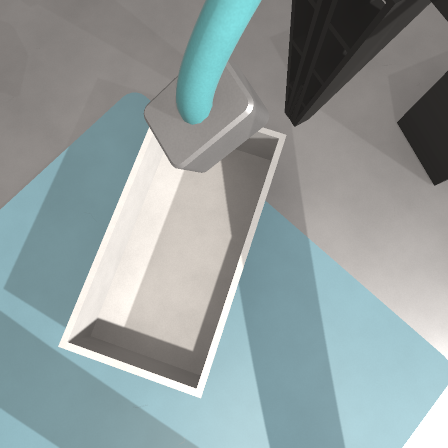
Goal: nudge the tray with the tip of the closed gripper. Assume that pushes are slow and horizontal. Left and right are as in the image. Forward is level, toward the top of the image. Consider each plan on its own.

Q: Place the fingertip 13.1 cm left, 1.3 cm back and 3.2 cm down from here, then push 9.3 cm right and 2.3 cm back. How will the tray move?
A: It slides, and turns clockwise by about 40° (seen from above).

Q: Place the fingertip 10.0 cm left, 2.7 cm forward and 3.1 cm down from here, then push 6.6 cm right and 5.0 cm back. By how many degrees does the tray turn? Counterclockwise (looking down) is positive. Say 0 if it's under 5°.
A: -29

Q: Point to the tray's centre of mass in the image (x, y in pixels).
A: [184, 240]

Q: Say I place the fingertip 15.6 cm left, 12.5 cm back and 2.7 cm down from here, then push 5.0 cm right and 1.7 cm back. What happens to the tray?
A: It slides, and turns counterclockwise by about 20° (seen from above).

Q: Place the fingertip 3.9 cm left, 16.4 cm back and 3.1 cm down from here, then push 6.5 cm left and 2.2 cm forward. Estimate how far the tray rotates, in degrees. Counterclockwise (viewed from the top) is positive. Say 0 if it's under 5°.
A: -29

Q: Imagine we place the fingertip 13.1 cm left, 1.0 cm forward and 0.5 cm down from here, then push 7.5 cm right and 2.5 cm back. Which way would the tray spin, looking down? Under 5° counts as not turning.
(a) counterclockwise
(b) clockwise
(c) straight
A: b

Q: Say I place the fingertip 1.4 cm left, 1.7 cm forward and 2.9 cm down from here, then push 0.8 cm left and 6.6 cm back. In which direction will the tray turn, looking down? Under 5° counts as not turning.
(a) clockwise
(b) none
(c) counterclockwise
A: a

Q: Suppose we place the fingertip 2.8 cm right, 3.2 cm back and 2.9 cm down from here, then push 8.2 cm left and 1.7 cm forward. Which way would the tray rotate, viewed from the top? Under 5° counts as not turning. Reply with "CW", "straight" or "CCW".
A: CCW

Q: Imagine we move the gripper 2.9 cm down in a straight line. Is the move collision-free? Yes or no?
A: Yes

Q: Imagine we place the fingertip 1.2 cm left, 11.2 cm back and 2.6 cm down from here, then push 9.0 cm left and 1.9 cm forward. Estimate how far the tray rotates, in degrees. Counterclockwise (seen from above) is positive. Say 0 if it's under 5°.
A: -35
